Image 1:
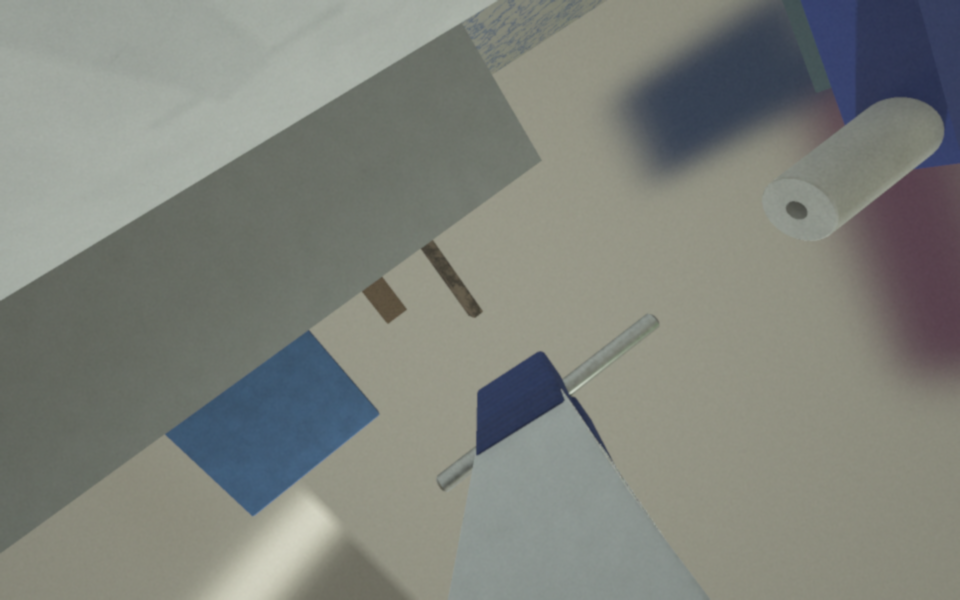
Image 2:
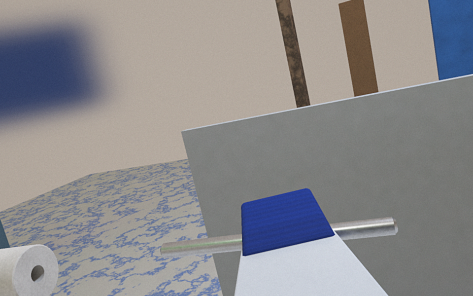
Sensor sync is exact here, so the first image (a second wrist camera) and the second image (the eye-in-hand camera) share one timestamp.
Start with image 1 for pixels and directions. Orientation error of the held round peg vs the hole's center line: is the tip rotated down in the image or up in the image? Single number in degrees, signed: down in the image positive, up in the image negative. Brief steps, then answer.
Tip at (654, 319)
50 mm back along its center line: (499, 439)
If it were straight, that would be at (499, 439)
The difference has a component of 0.0 px down in the image
At about 4.2 px/mm, that's 0.0 / 4.2 = 0.0 mm
Its back end leans asin(0.0 / 50) = 0° that way
Final answer: 0
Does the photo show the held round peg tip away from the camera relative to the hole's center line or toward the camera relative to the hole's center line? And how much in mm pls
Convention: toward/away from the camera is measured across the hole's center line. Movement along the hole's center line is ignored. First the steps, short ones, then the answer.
Image 1: tip at (654, 319), hole at (796, 210)
Image 2: tip at (162, 250), hole at (37, 273)
Let g be the gap along the axis, d the offset away from image 1's camera, and s the offset downward in image 1
s ≈ -0.3 mm
In image 1 it looks 37.3 mm out along the axis: 0.76 g + 0.65 d = 37.3
In image 2 it looks -3.1 mm across the axis (down is positive): -0.84 d - 0.54 s = -3.1
Solving: g = 45.8 mm, d = 3.9 mm
Final answer: away, 3.9 mm
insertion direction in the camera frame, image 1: [0.80, -0.59, 0.09]
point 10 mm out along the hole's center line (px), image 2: (62, 271)
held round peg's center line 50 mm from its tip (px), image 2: (326, 232)
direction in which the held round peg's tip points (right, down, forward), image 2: [-0.95, 0.17, 0.27]
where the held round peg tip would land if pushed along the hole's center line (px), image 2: (43, 263)
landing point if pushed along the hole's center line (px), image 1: (786, 216)
